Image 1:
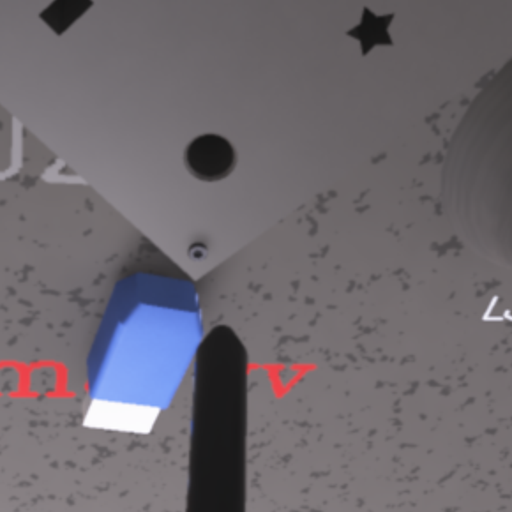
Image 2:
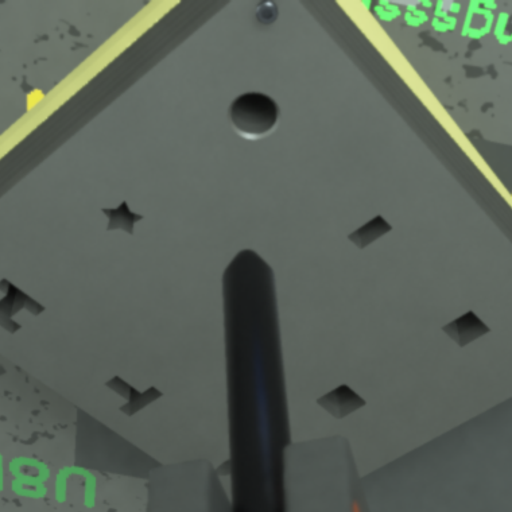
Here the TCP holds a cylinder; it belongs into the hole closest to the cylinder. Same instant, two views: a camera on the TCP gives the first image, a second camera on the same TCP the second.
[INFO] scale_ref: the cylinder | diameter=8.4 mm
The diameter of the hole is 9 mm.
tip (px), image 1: (222, 334)
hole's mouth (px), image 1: (210, 157)
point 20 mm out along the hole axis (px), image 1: (212, 219)
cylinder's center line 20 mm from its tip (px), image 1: (218, 424)
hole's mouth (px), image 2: (254, 116)
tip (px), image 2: (247, 259)
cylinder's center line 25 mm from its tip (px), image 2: (254, 366)
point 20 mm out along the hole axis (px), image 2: (253, 175)
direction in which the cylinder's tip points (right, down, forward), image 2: [-0.08, -0.71, 0.70]
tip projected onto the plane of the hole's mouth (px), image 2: (249, 103)
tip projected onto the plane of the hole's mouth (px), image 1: (214, 170)

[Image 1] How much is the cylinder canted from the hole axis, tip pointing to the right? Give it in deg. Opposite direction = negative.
3

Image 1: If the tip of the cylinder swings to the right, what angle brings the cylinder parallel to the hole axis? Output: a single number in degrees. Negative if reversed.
-3

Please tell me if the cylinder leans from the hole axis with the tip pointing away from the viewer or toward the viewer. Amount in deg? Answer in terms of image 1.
1 degree toward

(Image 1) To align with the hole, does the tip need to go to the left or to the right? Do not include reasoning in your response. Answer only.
left

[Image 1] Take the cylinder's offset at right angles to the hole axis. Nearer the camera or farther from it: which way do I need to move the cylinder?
Nearer the camera.

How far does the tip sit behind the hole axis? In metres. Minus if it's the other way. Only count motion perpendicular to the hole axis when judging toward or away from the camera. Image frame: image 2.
-0.003

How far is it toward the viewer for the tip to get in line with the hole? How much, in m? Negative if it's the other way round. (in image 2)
-0.003
